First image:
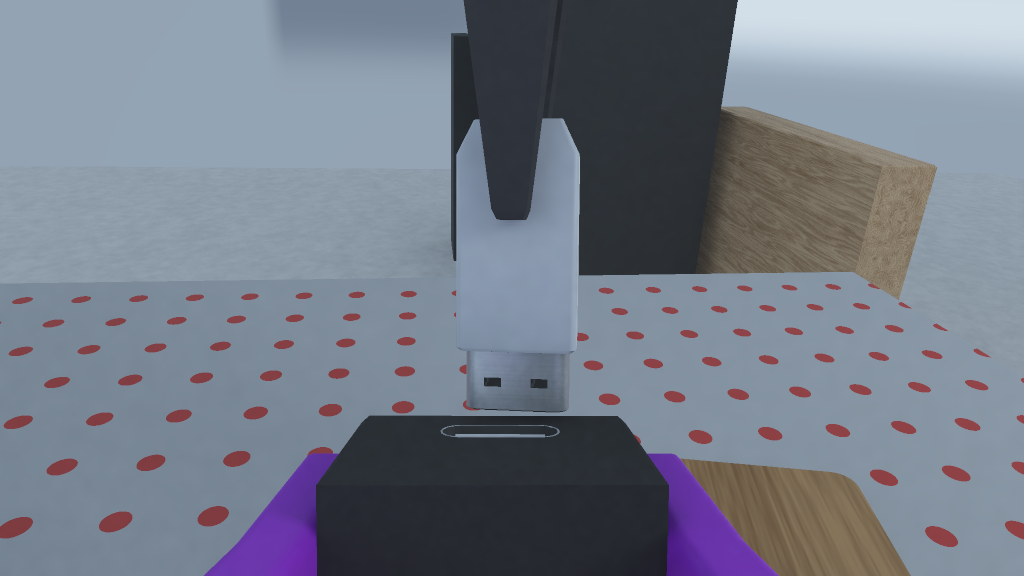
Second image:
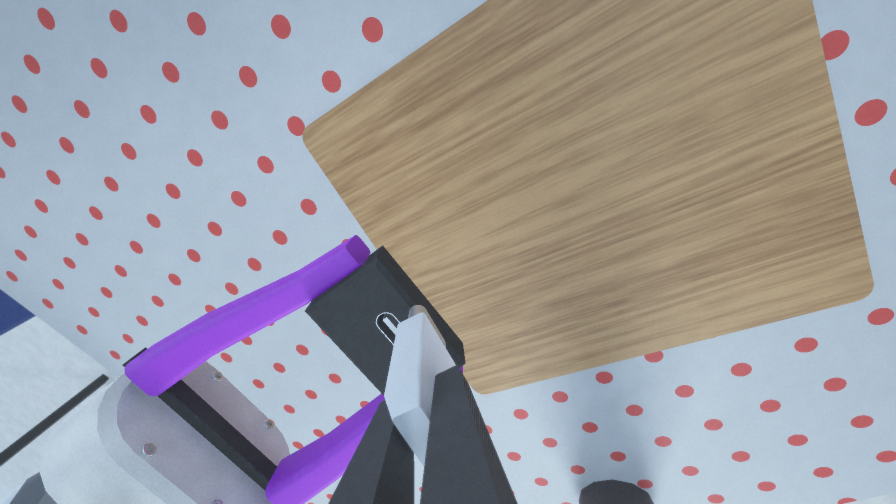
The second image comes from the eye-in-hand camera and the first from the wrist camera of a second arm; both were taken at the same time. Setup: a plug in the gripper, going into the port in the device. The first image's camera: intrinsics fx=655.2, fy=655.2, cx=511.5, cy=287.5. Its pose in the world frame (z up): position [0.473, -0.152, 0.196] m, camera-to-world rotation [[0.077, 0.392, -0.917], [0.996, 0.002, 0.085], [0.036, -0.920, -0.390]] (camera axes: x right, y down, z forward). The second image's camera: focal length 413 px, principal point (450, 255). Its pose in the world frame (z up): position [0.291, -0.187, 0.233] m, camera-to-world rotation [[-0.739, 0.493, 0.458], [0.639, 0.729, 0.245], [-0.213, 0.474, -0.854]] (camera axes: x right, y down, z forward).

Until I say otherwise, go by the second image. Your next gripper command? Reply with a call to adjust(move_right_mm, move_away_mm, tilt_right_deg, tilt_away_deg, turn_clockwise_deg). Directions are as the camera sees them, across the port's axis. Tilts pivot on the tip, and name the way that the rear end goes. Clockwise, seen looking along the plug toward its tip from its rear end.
adjust(-9.4, 4.5, 0, 0, -9)
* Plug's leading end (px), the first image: (517, 407)
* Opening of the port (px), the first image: (500, 431)
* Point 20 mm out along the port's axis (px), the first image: (501, 312)
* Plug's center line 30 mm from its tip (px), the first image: (518, 242)
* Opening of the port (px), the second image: (398, 335)
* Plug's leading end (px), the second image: (427, 328)
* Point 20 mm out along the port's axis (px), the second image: (392, 368)
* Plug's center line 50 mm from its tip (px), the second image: (423, 435)
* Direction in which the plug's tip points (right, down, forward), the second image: [-0.04, -0.29, 0.96]
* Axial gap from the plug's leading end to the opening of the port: 1.5 mm
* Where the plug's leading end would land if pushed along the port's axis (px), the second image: (427, 326)
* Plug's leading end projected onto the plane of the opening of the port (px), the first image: (517, 415)
